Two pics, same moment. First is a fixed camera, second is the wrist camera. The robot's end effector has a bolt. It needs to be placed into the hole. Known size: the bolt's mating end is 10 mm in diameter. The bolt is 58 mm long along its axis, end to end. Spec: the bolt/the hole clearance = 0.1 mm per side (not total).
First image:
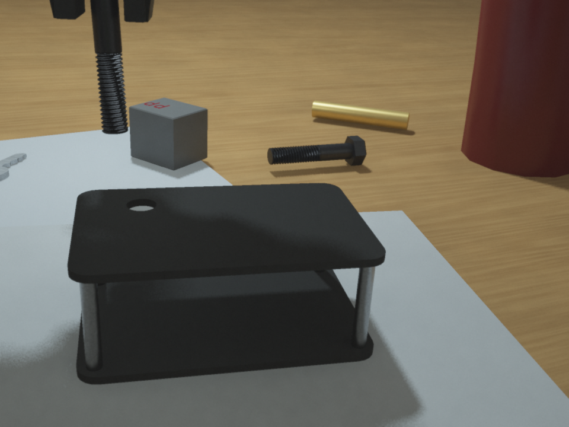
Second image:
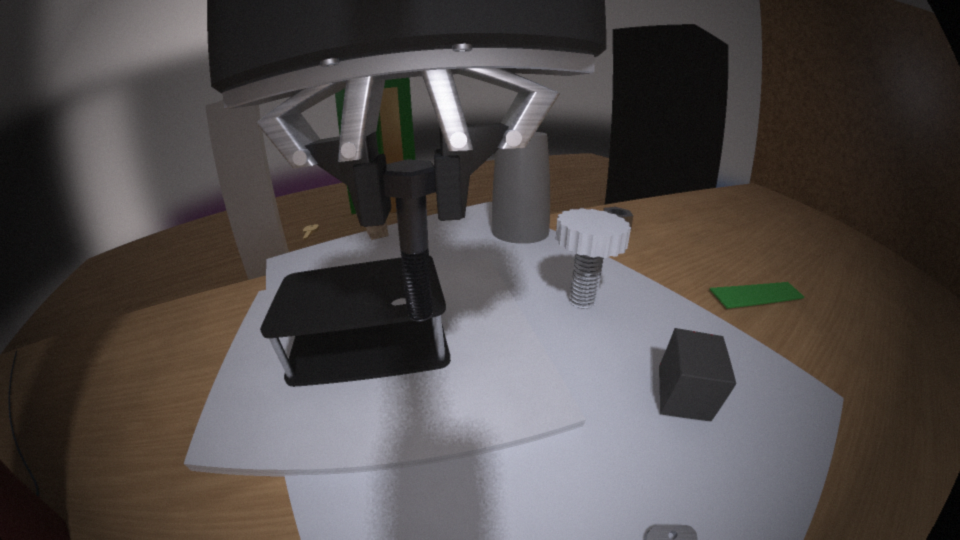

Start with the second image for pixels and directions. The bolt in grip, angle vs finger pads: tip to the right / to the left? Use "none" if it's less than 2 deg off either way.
Left
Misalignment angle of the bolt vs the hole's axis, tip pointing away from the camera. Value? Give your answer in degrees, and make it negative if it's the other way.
4.1
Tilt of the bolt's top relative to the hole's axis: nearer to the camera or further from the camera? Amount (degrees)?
Nearer, 4.1 deg
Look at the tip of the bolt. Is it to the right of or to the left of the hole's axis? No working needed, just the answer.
Right
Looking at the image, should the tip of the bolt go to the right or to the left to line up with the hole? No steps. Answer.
Left
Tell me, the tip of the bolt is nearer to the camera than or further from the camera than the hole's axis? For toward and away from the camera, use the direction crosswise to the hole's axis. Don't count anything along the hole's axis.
Nearer
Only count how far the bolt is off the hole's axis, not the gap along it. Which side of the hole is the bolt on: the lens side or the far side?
the lens side
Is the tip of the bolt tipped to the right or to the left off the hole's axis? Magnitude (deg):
Left, 1.8 deg
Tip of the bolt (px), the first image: [115, 131]
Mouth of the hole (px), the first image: [141, 204]
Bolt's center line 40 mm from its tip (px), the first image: [106, 21]
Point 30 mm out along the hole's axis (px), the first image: [138, 120]
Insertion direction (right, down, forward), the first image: [-0.05, 0.91, 0.41]
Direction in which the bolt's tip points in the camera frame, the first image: [-0.01, 0.93, 0.36]
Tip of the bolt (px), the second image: [420, 313]
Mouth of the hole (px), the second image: [400, 299]
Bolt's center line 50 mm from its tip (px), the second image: [410, 188]
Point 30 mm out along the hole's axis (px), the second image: [391, 245]
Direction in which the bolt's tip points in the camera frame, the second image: [-0.01, 0.84, 0.54]
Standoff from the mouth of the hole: 15.2 mm
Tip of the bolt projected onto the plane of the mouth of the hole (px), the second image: [424, 342]
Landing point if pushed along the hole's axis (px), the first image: [117, 169]
